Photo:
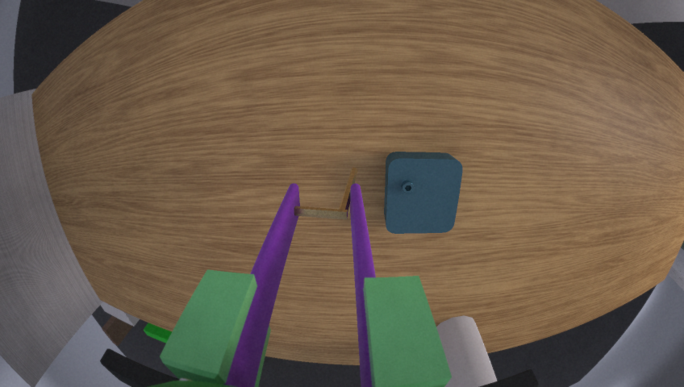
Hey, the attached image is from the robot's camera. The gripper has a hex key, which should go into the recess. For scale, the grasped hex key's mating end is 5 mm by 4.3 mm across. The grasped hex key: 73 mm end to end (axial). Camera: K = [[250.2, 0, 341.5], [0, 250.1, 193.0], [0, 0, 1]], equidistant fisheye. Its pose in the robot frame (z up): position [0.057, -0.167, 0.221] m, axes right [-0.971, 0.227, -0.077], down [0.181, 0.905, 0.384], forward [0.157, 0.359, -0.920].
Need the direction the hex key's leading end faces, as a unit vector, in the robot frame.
[-0.06, 0.00, -1.00]

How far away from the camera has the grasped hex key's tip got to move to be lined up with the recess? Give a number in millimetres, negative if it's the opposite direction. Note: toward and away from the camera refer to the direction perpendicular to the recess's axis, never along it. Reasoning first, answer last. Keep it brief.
Leading end at (354, 170), recess at (408, 188)
Gap along the axis ≈ 10.3 mm
Pushed straight in, it lands at (354, 166)
Its miss has a component of 33.2 px closer to the camera
Scale that way ≈ 1.17 px/mm
Offset = 33.2 / 1.17 = 28.4 mm
Final answer: 28.4

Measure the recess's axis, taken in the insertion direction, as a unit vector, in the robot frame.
[0.00, 0.00, -1.00]

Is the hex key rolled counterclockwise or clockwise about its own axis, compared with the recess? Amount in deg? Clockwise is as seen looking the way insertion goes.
Can't tell exactly from this view: probably between 16 degrees clockwise and 26 degrees counterclockwise. I'd look again from closer, or from another side.

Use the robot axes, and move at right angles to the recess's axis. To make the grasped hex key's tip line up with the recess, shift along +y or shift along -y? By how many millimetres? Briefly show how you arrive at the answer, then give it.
Move right ≈ 38.2 mm, along [-1.00, -0.04, 0.00]
Move farther from the camera ≈ 28.3 mm, along [-0.04, 1.00, 0.00]
y: 38.2 × -0.04 + 28.3 × 1.0 = 26.8 mm
Final answer: 26.8 mm +y

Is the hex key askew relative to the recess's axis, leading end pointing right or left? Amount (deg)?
3 degrees right

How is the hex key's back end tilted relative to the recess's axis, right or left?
Left
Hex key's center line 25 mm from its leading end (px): (351, 181)
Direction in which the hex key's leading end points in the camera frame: [0.13, -0.40, 0.91]
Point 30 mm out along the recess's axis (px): (415, 203)
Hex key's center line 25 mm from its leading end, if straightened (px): (353, 181)
